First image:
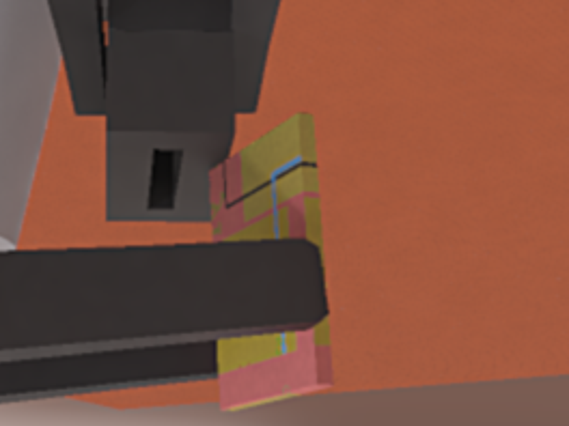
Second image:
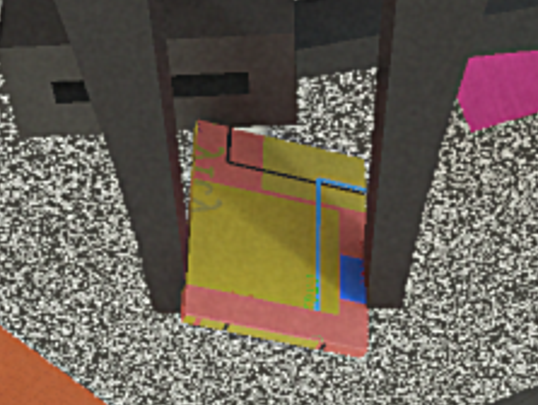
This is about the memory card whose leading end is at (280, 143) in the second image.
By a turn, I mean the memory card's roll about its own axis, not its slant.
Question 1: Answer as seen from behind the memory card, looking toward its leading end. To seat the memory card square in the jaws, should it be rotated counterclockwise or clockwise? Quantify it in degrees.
Counterclockwise, 19°

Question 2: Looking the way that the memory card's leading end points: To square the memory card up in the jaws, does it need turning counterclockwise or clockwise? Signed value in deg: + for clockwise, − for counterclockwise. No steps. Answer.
-19

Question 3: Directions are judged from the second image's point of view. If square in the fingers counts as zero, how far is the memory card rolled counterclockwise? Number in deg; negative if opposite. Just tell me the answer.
-19

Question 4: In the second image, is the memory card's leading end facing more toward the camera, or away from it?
Away

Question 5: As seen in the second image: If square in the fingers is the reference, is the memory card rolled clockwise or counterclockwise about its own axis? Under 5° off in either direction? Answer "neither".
Clockwise
